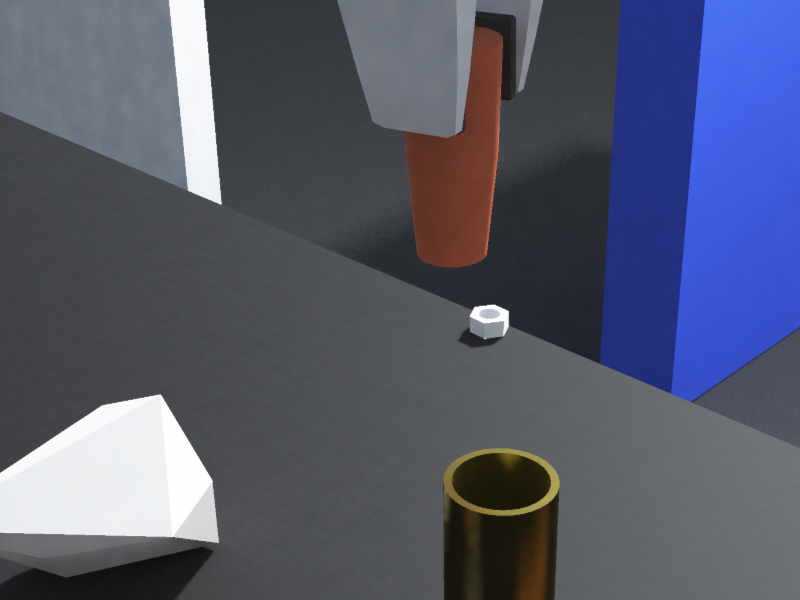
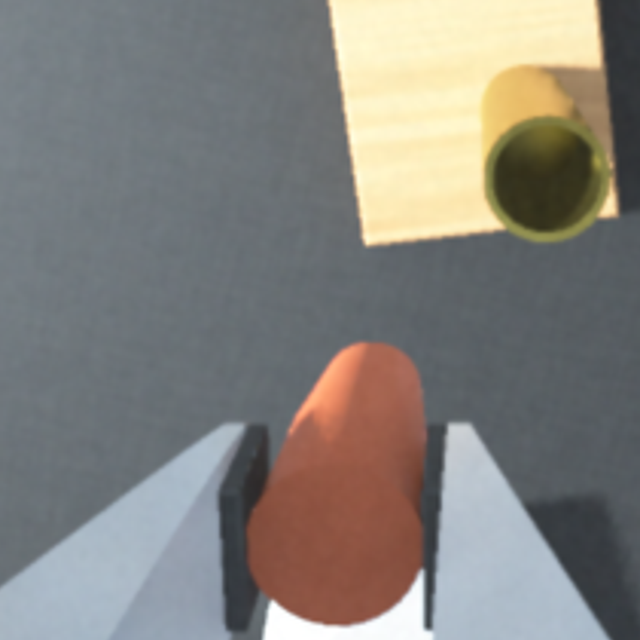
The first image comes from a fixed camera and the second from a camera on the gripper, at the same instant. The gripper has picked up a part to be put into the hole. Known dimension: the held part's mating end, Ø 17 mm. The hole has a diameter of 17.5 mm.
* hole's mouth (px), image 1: [501, 480]
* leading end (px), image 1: [451, 252]
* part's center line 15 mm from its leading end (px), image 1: [451, 178]
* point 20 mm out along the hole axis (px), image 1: [503, 383]
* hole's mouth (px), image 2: [546, 179]
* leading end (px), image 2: [372, 388]
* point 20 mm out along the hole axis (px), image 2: [555, 207]
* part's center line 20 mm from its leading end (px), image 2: [357, 453]
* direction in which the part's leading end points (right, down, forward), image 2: [0.00, -0.19, 0.98]
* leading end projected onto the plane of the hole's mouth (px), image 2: [389, 319]
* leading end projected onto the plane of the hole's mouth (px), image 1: [452, 383]
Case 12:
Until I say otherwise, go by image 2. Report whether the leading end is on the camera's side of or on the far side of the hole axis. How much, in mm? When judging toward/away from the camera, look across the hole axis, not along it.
24 mm to the far side
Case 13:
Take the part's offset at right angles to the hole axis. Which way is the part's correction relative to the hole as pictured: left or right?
Right
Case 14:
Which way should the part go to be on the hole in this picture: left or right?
right
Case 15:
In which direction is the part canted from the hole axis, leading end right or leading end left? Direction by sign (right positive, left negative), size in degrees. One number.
0.0
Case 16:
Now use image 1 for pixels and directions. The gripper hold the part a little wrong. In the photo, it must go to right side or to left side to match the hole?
Right side
